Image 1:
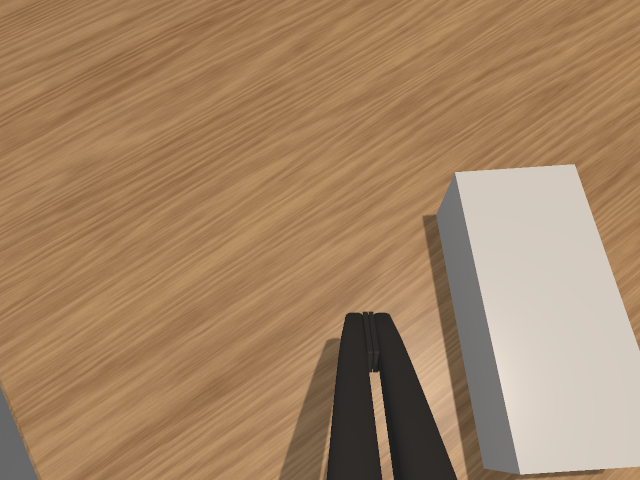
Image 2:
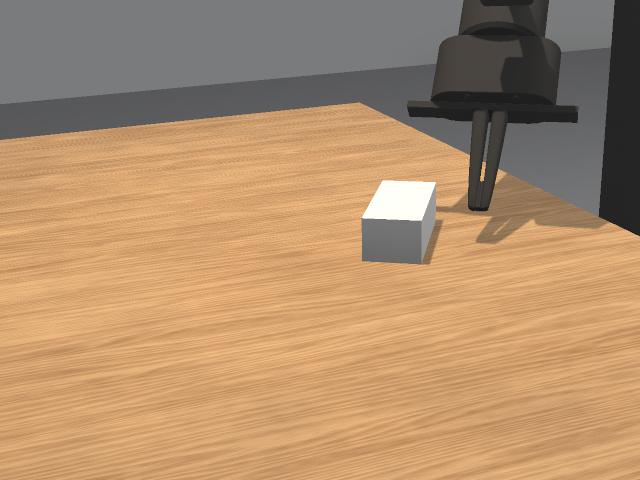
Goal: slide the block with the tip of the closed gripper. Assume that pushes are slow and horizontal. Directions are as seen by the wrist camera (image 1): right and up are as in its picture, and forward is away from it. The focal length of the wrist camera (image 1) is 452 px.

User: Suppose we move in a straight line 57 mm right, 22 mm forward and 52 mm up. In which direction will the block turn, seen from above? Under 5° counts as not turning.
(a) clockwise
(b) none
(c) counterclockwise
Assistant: a

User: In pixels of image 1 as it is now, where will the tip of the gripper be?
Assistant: [525, 159]
